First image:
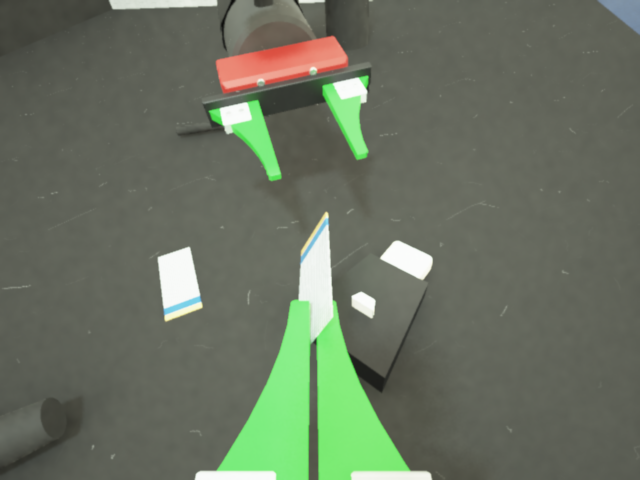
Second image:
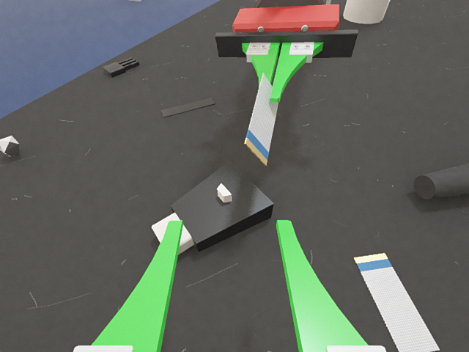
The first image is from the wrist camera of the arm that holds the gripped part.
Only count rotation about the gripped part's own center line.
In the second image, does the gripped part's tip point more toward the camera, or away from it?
Toward
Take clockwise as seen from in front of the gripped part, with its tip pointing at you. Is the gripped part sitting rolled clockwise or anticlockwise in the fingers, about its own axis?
Anticlockwise
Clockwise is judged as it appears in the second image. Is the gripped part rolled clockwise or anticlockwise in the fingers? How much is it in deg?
Anticlockwise, 28 degrees
